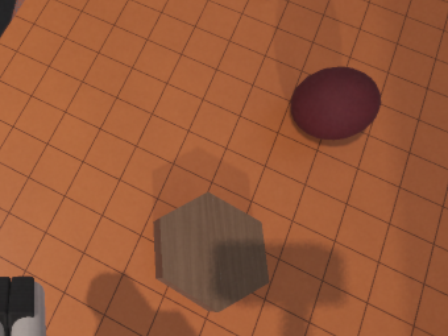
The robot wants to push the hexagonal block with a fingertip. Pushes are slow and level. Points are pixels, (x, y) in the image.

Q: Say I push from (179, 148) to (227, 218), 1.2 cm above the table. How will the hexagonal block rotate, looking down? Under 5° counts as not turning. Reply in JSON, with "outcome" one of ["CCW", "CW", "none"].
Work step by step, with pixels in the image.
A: In the image, it goes mostly down.
The center of mass is at (208, 250).
The push's line passes right of the center of mass.
Pushing down, right of the center of mass, turns it clockwise.
Answer: {"outcome": "CW"}
